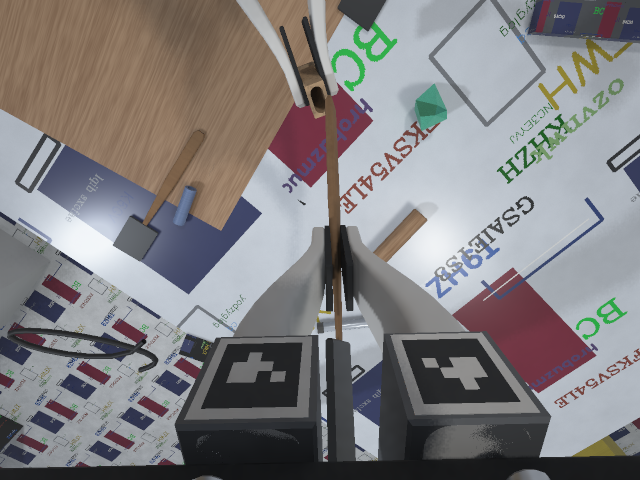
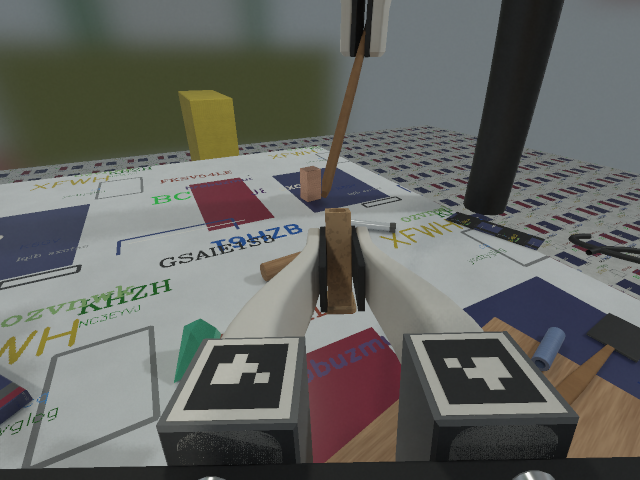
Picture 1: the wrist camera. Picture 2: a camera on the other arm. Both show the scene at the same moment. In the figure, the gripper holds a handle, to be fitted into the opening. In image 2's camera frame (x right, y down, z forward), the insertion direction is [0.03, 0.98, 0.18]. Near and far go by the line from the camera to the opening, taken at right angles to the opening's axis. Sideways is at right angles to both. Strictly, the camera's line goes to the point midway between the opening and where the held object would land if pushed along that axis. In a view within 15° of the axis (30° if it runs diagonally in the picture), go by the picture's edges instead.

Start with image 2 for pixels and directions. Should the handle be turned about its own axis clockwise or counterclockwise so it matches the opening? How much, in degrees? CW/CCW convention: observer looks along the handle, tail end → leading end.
0°
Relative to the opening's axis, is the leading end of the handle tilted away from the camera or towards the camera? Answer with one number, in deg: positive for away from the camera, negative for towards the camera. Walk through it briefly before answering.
If it were straight, the handle would be seen about 86° from end-on
It's seen about 113° from end-on
Its tail end leans 113 - 86 = 27° away from the camera, so its leading end points towards the camera
So: -27
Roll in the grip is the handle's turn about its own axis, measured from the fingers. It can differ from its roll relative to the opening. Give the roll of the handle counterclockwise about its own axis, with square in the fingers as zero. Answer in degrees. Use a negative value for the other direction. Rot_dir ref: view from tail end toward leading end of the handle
14
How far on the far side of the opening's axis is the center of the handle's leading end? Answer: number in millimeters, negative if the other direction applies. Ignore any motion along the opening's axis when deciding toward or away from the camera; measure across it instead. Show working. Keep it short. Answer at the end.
Image 2: leading end at [324, 194], opening at [337, 210]
Image 1: leading end at [330, 99], opening at [318, 100]
Let g be the gap along the axis, d the offset away from image 2's camera, and s the offset to the right in image 2
s ≈ -4.9 mm
In image 2 it looks 6.2 mm out along the axis: 0.99 g + 0.11 d = 6.2
In image 1 it looks 2.4 mm out along the axis: 0.3 g + 0.94 d - 0.16 s = 2.4
Solving: g = 6.3 mm, d = -0.3 mm
So: -0.3
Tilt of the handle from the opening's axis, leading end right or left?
Left
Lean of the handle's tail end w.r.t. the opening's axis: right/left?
Right
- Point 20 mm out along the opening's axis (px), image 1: [325, 112]
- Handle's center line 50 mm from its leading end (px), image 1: [333, 191]
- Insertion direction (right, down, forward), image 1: [-0.15, -0.61, 0.78]
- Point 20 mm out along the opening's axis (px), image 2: [336, 157]
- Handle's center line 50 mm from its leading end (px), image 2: [351, 89]
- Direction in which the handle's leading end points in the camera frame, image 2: [-0.24, 0.93, -0.28]
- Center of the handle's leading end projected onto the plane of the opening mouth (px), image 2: [324, 210]
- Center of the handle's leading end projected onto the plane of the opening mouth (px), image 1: [328, 96]
